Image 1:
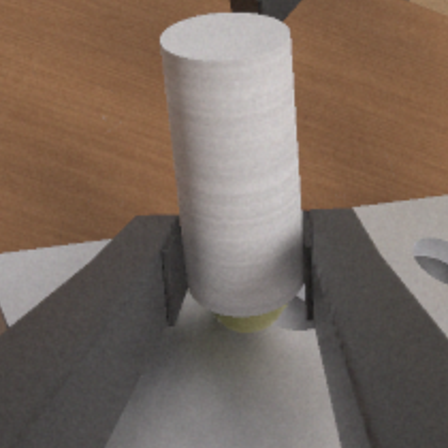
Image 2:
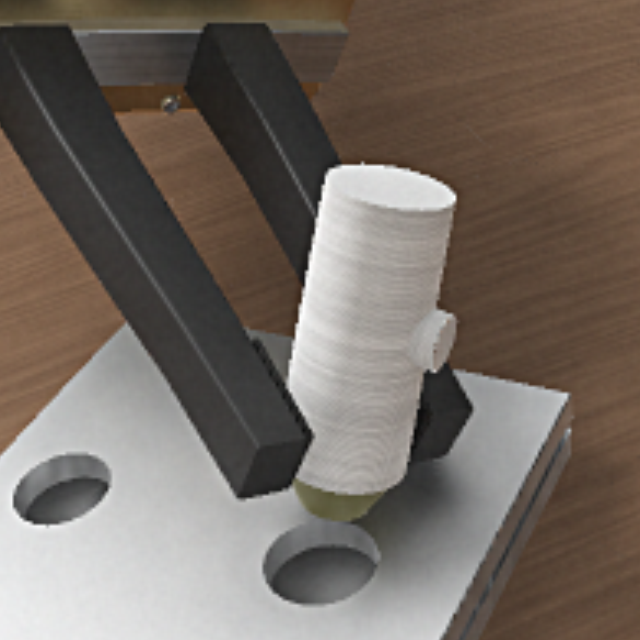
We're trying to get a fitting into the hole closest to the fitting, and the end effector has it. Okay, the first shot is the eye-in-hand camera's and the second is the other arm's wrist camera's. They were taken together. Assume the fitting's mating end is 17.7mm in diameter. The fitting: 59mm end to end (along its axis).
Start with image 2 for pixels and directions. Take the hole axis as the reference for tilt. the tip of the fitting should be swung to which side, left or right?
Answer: right
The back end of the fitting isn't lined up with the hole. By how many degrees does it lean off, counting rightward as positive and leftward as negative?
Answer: +17°
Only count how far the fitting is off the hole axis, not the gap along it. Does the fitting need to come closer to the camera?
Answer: Yes.
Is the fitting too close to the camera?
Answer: No.
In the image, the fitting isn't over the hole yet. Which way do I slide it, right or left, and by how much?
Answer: Left, 4 mm
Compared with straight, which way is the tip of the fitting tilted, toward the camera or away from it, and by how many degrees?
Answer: Toward the camera, 8°
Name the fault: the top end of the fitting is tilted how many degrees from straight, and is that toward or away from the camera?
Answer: 8 degrees away from the camera
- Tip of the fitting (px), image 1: (249,310)
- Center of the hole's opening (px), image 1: (286,297)
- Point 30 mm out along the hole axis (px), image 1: (330,186)
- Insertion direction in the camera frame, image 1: [-0.31, 0.80, 0.52]
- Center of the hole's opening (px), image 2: (320,561)
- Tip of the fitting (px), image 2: (333,500)
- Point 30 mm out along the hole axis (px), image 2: (293,428)
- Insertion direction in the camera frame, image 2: [0.08, 0.70, 0.71]
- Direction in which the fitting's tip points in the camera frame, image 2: [-0.18, 0.81, 0.55]
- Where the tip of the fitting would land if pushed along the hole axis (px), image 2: (335,509)
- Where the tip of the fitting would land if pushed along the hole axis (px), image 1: (246,318)
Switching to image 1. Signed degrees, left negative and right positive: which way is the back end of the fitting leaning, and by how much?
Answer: -18°
